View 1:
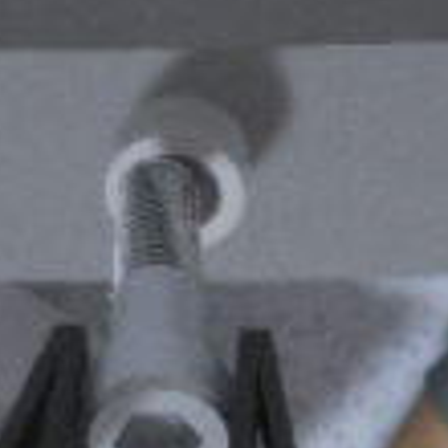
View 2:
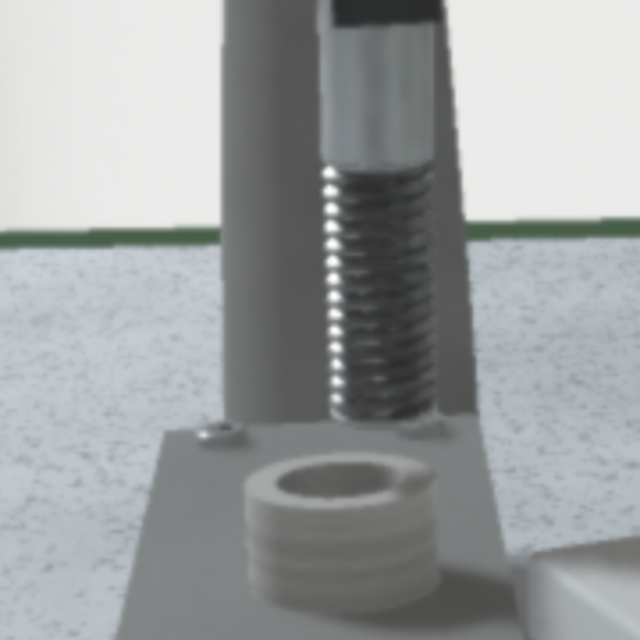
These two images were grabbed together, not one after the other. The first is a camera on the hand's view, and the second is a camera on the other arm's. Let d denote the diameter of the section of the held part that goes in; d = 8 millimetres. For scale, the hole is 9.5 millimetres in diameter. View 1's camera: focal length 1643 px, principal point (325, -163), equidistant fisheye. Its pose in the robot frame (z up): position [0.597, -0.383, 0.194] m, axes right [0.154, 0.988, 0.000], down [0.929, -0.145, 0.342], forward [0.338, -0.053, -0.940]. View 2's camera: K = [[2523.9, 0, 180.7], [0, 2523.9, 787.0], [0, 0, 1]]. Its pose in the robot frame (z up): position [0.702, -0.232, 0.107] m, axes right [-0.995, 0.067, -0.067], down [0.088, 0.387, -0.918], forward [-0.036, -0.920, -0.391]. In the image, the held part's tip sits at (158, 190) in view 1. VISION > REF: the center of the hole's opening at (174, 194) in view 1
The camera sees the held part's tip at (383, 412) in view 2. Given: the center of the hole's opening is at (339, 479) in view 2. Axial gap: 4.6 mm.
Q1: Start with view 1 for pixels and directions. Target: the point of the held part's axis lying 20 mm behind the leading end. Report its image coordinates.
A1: (157, 308)
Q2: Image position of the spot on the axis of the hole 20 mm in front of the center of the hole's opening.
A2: (156, 312)
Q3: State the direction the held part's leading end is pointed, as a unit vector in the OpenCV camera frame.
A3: [-0.09, -0.32, 0.94]
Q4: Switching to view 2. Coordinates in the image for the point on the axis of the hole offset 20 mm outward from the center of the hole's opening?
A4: (327, 206)
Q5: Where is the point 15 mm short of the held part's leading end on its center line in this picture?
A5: (379, 210)
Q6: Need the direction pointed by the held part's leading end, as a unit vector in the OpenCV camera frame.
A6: [0.06, 0.88, 0.47]
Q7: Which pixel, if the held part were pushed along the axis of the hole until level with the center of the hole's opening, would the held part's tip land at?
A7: (385, 473)
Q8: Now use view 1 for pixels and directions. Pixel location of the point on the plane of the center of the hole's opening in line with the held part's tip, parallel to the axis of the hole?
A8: (162, 166)
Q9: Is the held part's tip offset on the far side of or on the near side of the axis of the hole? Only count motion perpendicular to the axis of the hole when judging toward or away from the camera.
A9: near side
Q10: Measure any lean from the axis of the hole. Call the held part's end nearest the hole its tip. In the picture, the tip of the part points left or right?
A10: left
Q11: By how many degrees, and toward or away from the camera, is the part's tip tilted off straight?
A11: 2 degrees, away from the camera.
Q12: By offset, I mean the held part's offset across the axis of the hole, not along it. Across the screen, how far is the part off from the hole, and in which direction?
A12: 1.6 mm to the left
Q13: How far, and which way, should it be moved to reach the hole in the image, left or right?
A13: 1.6 mm right
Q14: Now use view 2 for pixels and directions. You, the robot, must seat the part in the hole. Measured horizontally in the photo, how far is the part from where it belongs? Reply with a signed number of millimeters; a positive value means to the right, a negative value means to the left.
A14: +3.4 mm
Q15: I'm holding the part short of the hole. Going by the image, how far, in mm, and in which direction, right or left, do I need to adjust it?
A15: 3.4 mm, left
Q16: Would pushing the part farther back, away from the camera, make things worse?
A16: Yes
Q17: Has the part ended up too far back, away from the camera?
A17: Yes
